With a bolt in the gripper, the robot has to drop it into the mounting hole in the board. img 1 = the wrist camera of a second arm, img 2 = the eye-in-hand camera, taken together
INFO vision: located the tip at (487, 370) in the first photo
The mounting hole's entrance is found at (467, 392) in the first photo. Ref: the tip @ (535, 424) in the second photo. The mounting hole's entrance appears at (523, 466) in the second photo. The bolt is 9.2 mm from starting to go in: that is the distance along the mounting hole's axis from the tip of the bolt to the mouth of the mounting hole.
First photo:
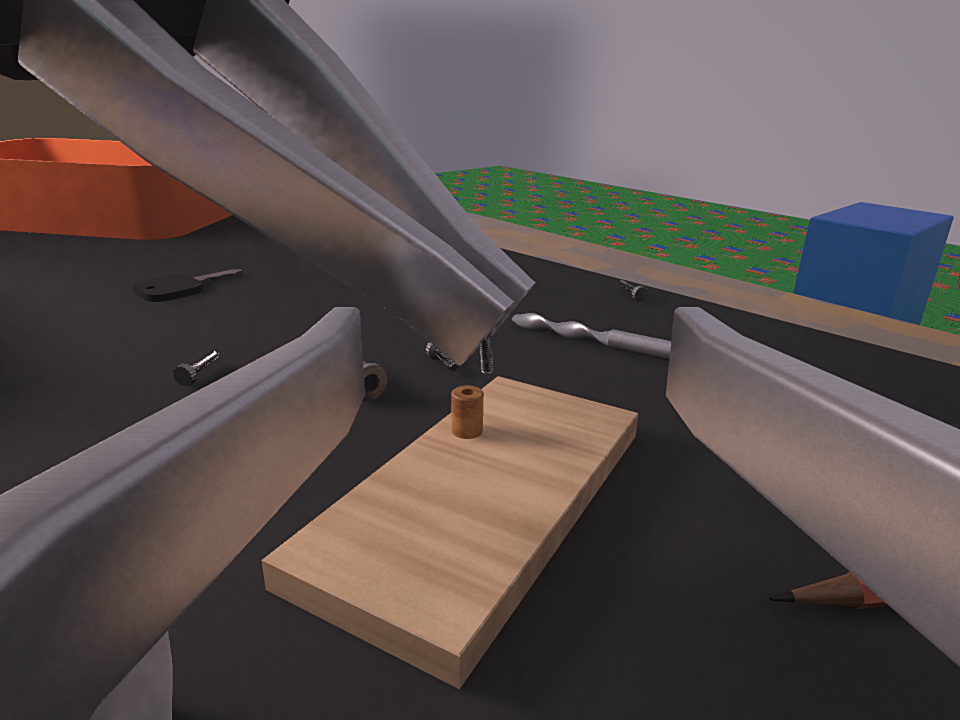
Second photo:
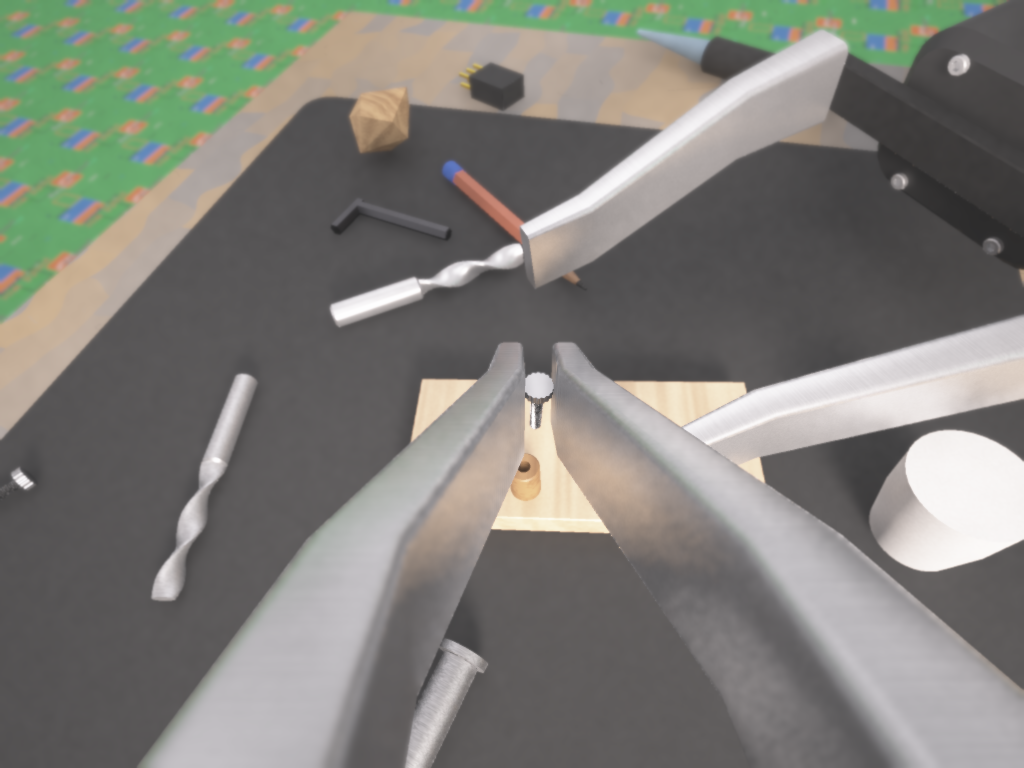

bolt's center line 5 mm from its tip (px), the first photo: (486, 352)
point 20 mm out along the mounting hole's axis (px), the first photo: (468, 320)
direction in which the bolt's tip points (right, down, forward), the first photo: [0.04, 0.89, 0.45]
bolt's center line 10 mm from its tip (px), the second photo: (537, 403)
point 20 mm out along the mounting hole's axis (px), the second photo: (519, 425)
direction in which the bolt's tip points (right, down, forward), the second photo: [0.00, 0.55, 0.83]
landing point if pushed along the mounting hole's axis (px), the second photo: (536, 442)
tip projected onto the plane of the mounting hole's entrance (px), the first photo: (486, 403)
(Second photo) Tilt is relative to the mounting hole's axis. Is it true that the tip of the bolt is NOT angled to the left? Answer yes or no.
no
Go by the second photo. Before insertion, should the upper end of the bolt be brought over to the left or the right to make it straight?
left
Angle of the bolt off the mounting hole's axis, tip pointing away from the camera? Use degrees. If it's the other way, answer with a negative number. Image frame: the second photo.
2.1
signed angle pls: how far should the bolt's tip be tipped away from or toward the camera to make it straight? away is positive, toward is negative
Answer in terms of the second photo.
-2.1°
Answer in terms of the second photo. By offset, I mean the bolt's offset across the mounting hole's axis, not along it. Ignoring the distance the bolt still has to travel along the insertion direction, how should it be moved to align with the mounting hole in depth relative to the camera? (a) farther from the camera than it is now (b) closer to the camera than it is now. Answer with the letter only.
b
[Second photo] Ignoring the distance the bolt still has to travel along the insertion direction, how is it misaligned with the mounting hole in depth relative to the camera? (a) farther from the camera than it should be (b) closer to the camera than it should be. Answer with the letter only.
a
